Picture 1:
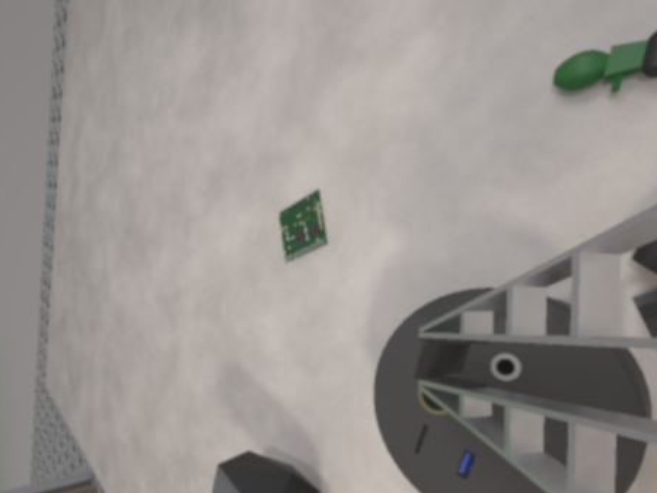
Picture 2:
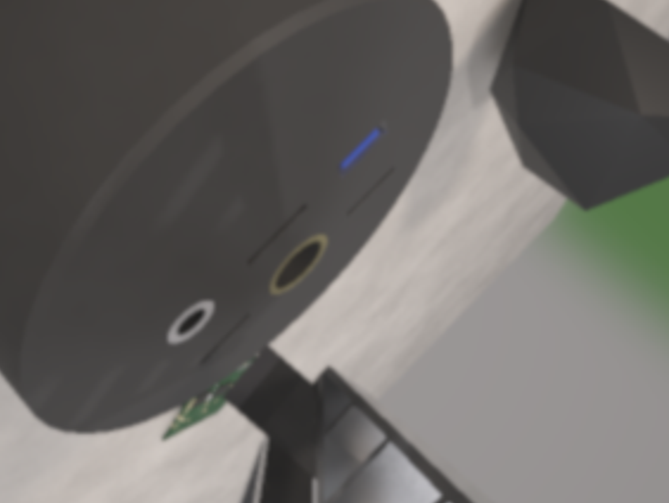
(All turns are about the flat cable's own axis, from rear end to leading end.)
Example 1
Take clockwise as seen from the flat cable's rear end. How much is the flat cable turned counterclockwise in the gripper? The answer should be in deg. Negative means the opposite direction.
-17
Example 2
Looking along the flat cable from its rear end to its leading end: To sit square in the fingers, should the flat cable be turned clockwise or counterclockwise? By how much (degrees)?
17° counterclockwise
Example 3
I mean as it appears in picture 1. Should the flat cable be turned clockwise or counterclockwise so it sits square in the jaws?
counterclockwise
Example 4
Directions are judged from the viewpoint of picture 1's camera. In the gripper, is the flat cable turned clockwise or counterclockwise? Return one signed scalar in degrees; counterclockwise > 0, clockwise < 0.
-17
